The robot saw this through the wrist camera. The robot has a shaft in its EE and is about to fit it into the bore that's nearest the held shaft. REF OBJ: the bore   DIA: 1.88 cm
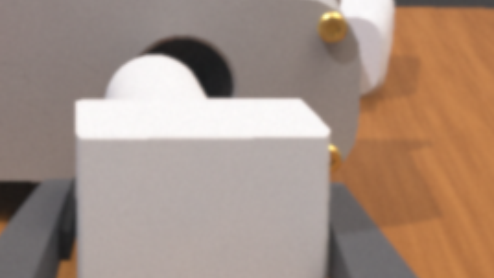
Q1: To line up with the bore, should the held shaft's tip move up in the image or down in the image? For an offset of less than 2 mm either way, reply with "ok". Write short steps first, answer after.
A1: Leading end at [153, 102], bore at [182, 89]
Gap along the axis ≈ 8.5 mm
Pushed straight in, it lands at [154, 91]
Its miss has a component of 2.4 px down in the image
Scale that way ≈ 5.34 px/mm
Offset = 2.4 / 5.34 = 0.4 mm
Answer: ok
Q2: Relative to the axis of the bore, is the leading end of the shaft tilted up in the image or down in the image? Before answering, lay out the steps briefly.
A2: Leading end at [153, 102]
50 mm back along its center line: [172, 163]
If it were straight, that would be at [142, 187]
The difference has a component of 24.1 px up in the image
At about 6.79 px/mm, that's 24.1 / 6.79 = 3.5 mm
Its tail end leans asin(3.5 / 50) = 4° that way, so its leading end points down in the image
Answer: down
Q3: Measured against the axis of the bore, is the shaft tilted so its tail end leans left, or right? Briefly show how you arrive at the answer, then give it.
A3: Leading end at [153, 102]
50 mm back along its center line: [172, 163]
If it were straight, that would be at [142, 187]
The difference has a component of 30.2 px right
At about 7.1 px/mm, that's 30.2 / 7.1 = 4.3 mm
Its tail end leans asin(4.3 / 50) = 5° that way, so its leading end points left
Answer: right
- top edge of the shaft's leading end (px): [153, 61]
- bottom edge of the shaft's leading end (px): [152, 143]
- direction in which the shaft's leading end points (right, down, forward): [-0.02, -0.17, 0.99]
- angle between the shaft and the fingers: 6°
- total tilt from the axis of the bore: 6°
